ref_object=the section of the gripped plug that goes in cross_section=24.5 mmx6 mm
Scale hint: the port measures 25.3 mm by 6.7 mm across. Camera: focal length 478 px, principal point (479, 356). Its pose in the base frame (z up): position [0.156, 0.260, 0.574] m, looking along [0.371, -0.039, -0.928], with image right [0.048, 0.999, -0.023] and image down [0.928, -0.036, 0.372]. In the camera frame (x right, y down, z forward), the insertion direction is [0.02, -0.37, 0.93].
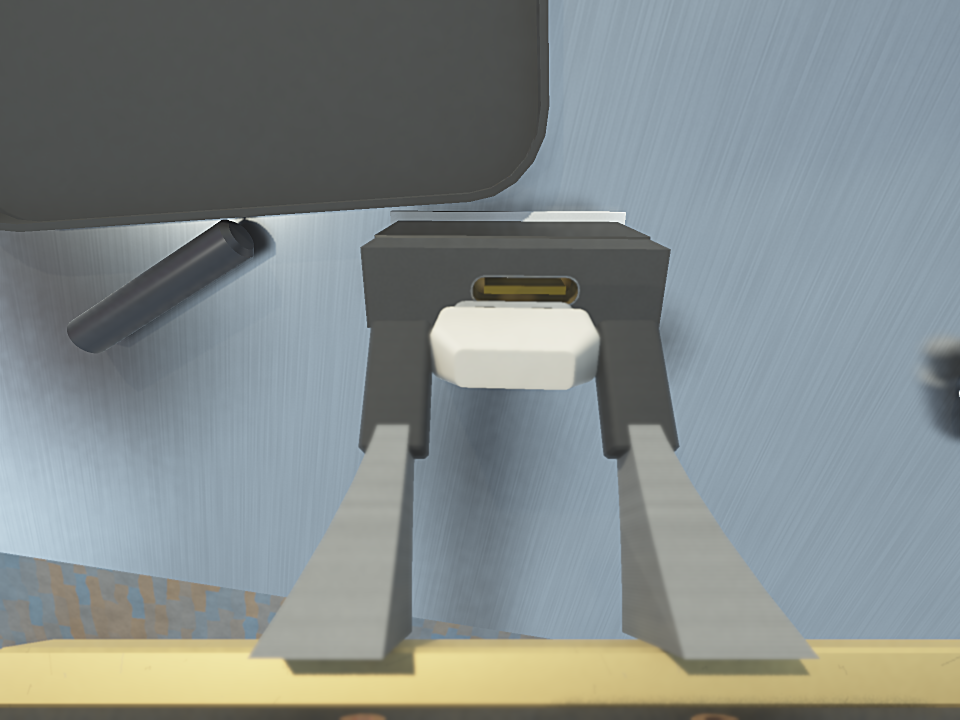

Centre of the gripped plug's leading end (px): (512, 315)
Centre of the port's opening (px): (525, 291)
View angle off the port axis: 14.7°

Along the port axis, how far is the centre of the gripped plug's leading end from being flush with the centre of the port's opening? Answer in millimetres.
Hard to tell from nearly end-on: about 9 to 22 mm. A side view would help.
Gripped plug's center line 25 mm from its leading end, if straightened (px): (519, 363)
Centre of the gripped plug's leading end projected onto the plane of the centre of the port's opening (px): (509, 292)

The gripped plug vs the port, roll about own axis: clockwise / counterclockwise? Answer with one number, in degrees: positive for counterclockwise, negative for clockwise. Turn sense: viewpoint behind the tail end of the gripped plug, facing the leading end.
0.2

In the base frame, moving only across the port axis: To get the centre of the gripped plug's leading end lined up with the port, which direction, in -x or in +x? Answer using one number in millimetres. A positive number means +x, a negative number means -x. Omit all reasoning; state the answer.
-0.1

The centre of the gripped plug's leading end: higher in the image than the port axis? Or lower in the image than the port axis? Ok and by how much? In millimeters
Lower, 0.3 mm

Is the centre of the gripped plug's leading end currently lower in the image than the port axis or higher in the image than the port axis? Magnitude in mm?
Lower, 0.3 mm

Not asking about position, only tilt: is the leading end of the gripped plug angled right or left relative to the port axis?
Right

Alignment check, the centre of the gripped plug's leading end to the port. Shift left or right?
Right

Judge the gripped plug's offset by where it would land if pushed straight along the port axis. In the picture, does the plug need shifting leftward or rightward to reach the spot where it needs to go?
It needs shifting rightward.

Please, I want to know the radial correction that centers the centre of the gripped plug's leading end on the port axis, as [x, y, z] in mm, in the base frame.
[-0.1, 3.7, 0.0]

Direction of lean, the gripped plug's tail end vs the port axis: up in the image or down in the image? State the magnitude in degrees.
0.0°

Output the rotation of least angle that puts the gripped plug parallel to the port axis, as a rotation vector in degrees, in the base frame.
[-2, 0, 0]
